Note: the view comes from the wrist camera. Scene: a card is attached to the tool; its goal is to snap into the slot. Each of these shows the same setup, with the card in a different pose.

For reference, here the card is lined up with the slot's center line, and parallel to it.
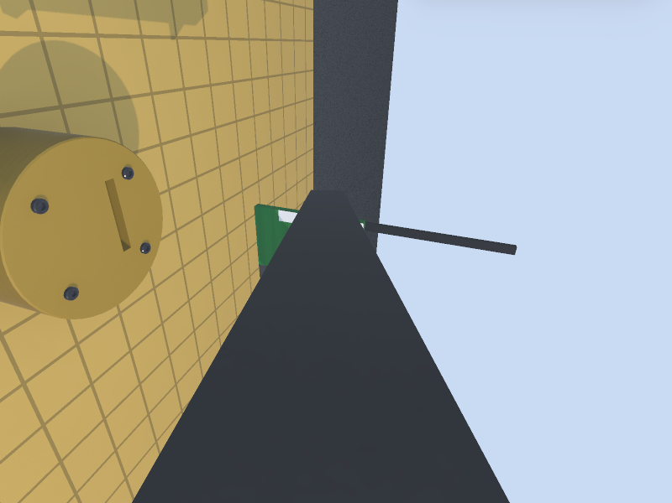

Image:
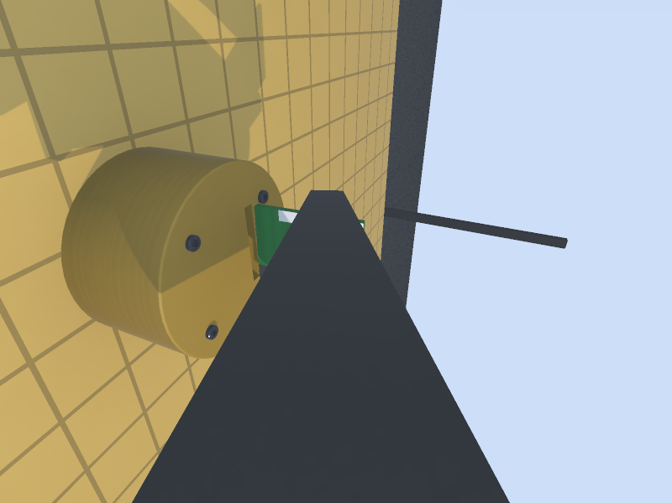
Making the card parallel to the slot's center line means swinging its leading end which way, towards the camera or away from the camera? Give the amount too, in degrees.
4.3° away

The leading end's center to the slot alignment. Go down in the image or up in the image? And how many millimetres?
0.9 mm down

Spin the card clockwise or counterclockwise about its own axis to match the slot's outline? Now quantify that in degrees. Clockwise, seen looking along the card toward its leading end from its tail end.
2.3° counterclockwise
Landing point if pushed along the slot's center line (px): (250, 240)
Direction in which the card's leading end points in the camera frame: [-0.95, -0.17, 0.27]

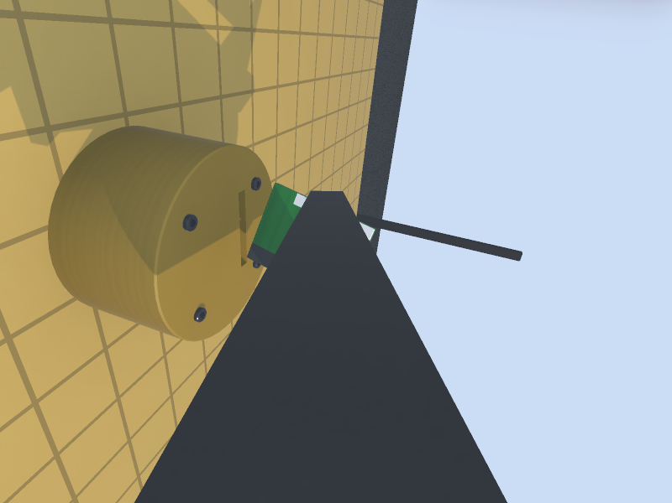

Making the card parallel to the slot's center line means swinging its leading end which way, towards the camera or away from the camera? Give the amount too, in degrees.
1.7° away

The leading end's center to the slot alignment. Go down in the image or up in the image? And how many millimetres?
4.1 mm down

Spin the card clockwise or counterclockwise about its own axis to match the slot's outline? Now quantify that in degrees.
20.6° counterclockwise
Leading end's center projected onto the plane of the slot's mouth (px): (241, 215)
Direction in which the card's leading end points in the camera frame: [-0.87, -0.43, 0.22]

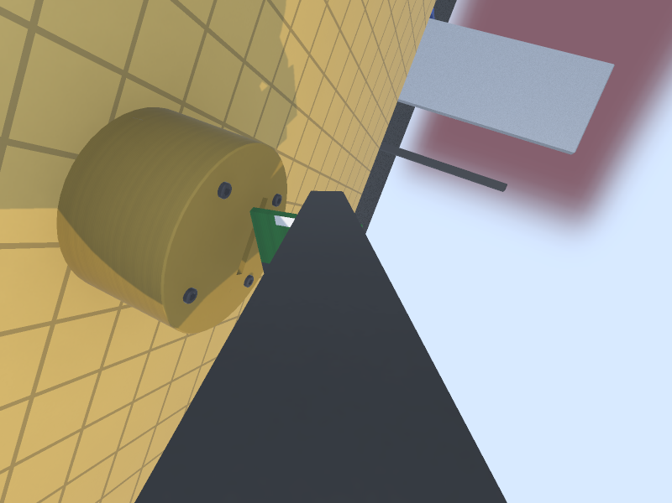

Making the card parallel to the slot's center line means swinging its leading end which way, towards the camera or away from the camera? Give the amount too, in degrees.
3.2° towards

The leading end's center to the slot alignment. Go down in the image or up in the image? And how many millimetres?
0.7 mm up

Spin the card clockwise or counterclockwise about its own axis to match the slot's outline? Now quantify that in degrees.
37.3° clockwise
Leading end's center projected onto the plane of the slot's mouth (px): (247, 237)
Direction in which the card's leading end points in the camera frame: [-0.95, -0.17, 0.27]

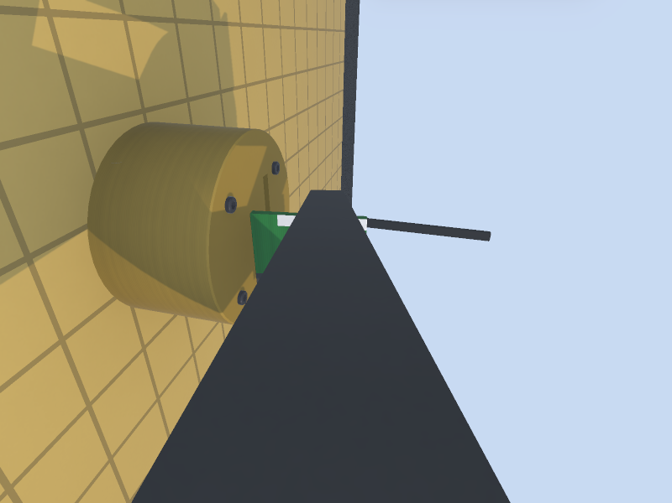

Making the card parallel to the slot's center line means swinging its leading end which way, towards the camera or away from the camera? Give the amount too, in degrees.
6.1° away

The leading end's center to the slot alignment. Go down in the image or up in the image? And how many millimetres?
11.4 mm up

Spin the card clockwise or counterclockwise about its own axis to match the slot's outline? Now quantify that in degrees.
0.7° counterclockwise
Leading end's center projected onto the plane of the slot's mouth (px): (250, 249)
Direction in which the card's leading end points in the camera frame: [-0.99, -0.06, 0.09]

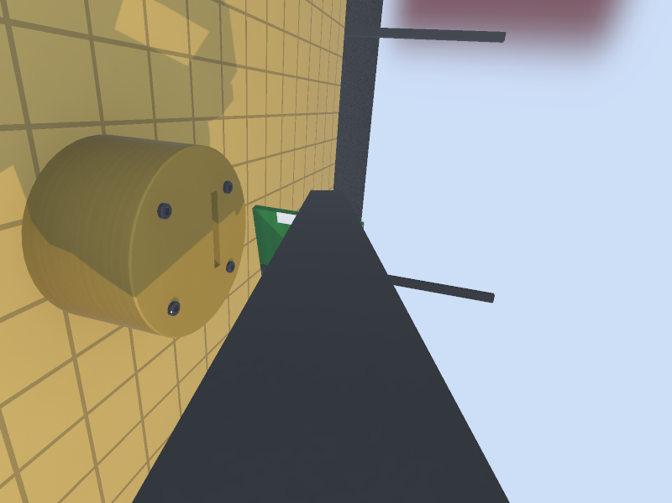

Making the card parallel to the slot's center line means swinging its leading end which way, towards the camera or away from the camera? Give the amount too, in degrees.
2.5° towards

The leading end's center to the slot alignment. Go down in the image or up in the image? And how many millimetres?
1.4 mm up

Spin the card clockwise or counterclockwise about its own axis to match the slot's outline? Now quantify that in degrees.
12.8° clockwise
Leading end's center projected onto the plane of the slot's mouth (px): (207, 233)
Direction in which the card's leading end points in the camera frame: [-0.95, -0.17, 0.27]

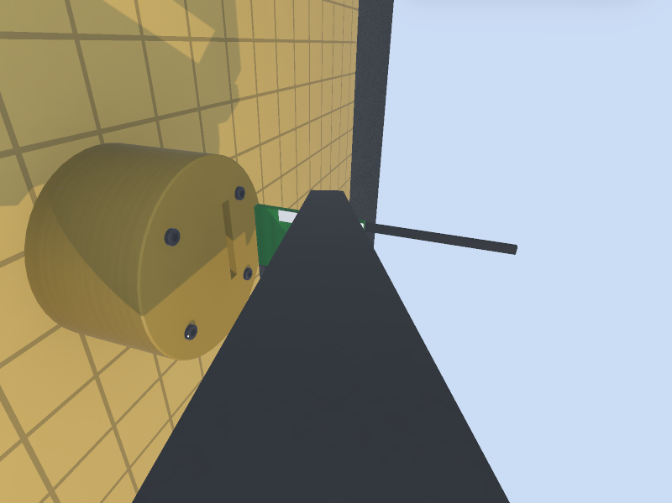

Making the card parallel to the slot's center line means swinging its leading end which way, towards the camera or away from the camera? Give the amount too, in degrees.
0.9° towards

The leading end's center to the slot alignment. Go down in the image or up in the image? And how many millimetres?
1.2 mm down

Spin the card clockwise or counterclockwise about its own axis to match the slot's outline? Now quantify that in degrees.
0.0°
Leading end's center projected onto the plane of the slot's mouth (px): (233, 237)
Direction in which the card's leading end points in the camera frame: [-0.95, -0.17, 0.27]

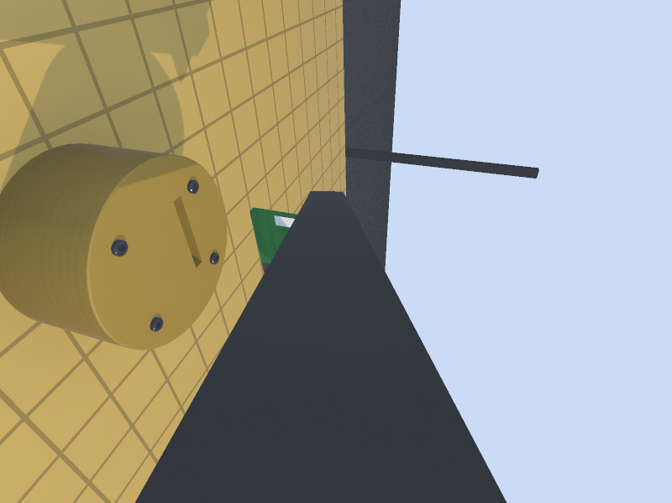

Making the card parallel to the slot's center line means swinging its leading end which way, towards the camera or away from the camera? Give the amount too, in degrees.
0.0°

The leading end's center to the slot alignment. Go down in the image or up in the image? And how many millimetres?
1.4 mm down

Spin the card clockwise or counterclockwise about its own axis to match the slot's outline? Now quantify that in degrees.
2.5° clockwise
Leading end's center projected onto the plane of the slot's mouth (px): (192, 230)
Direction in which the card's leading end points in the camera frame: [-0.95, -0.17, 0.27]
